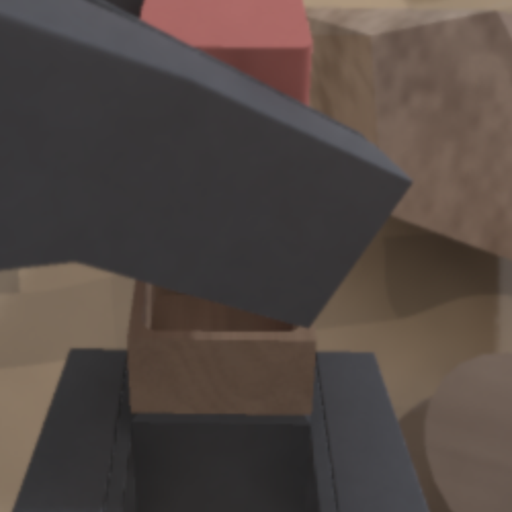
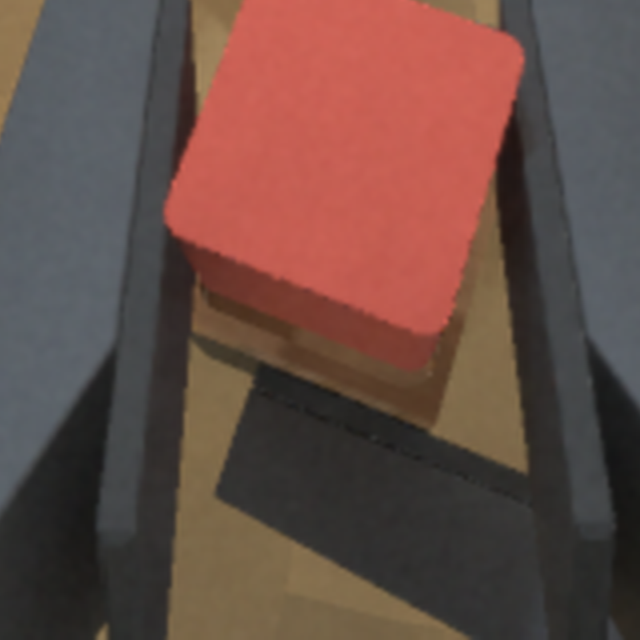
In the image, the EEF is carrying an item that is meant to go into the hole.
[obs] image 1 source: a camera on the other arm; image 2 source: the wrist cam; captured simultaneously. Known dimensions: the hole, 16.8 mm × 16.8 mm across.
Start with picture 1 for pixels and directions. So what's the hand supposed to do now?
It's lined up and straight, so slide it straight in.
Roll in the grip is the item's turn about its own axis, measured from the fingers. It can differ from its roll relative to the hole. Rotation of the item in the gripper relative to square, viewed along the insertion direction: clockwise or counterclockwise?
Clockwise
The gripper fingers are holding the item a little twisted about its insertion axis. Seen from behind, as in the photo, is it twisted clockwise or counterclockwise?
Clockwise
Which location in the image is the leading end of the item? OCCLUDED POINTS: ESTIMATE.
(221, 219)
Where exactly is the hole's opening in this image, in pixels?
(221, 278)
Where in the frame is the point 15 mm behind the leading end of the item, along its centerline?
(222, 94)
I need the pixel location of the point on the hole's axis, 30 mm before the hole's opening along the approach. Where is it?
(223, 29)
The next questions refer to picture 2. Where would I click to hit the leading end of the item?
(348, 202)
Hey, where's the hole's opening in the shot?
(347, 219)
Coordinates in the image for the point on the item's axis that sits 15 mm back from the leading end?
(348, 161)
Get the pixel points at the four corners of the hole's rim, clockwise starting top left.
(277, 58), (498, 142), (424, 397), (189, 299)
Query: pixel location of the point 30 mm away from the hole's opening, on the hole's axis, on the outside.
(347, 138)
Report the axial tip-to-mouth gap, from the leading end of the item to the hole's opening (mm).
8.0 mm
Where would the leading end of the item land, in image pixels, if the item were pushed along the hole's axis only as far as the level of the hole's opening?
(348, 220)
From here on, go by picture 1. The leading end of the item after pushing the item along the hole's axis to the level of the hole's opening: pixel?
(221, 279)
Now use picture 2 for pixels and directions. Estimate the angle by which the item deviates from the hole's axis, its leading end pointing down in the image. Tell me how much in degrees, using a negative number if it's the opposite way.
0
